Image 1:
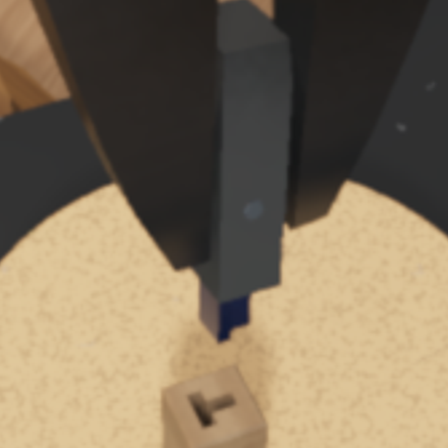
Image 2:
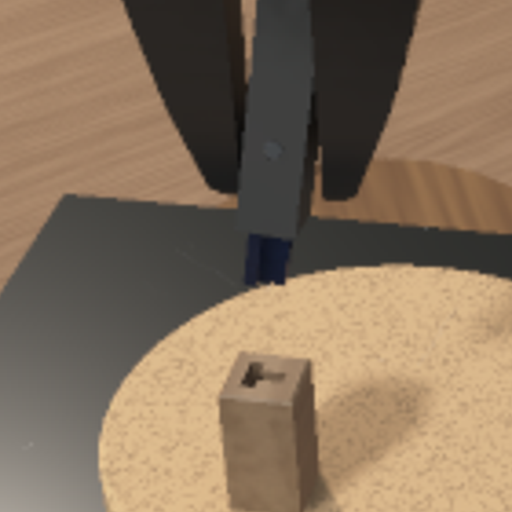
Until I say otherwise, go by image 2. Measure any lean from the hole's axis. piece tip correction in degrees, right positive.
10

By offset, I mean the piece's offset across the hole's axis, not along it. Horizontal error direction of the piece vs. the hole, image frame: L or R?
R

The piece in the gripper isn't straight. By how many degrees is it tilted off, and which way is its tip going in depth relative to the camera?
12°, tip toward the camera

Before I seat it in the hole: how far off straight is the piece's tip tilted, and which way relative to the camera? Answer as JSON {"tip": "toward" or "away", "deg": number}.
{"tip": "toward", "deg": 12}
